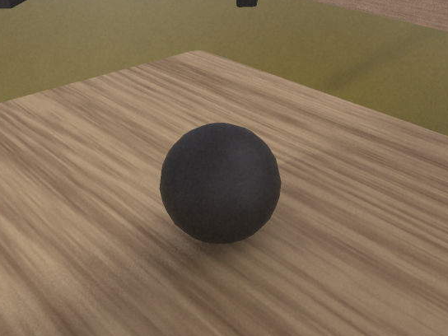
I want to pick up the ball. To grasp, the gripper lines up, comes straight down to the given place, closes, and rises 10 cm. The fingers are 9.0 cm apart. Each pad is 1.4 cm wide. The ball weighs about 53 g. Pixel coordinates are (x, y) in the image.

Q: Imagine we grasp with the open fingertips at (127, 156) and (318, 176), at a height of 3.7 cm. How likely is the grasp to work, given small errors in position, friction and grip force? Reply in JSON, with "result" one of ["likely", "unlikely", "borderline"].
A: {"result": "borderline"}
